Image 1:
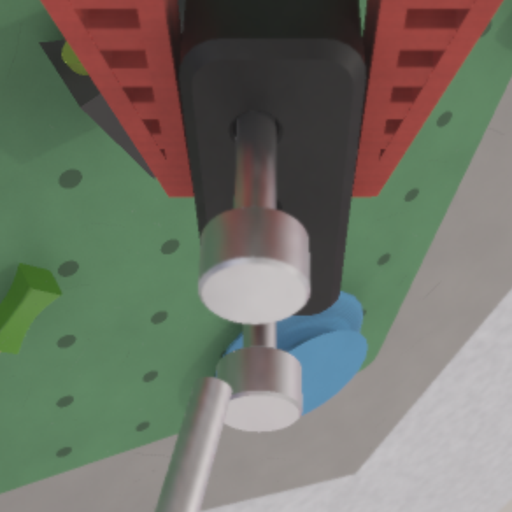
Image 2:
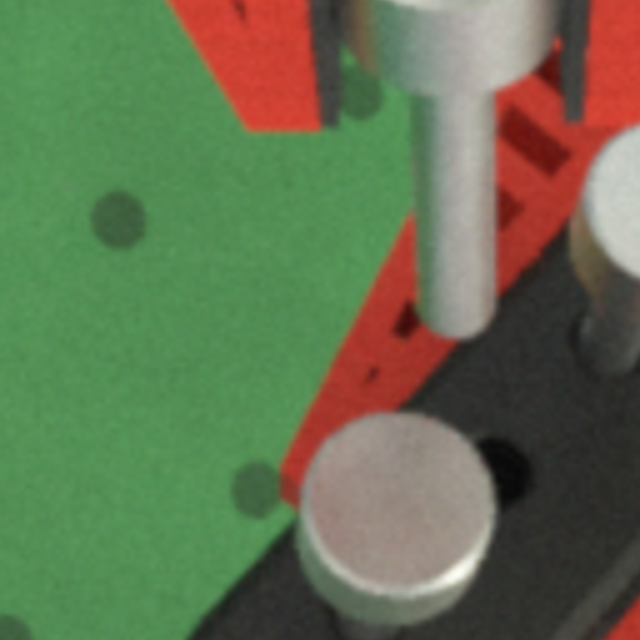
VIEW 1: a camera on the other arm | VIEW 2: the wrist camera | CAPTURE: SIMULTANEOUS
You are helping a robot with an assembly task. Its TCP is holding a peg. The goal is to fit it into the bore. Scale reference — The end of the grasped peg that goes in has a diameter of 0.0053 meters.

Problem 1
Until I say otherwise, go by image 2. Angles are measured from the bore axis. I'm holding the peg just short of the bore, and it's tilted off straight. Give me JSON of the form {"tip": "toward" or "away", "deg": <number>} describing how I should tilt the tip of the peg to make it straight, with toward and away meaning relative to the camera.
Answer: {"tip": "away", "deg": 7}
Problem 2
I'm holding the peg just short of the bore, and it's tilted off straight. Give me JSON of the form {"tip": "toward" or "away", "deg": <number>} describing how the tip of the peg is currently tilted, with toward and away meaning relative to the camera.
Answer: {"tip": "toward", "deg": 7}
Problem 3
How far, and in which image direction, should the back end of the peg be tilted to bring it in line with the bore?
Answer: 9° to the right
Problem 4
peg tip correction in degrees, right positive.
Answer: -9
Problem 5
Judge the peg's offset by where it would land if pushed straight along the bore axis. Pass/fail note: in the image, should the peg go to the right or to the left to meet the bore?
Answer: To the right
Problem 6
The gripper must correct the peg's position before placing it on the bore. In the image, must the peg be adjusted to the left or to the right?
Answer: To the right
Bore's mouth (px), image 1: [258, 208]
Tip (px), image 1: [212, 387]
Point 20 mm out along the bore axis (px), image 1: [257, 317]
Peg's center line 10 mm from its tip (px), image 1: [194, 452]
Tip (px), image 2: [456, 305]
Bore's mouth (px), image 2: [494, 470]
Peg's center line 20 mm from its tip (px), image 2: [452, 128]
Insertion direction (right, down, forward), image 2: [-0.13, 0.32, 0.94]
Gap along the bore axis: 29.6 mm
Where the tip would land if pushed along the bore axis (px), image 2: [417, 447]
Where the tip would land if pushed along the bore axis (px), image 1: [219, 220]
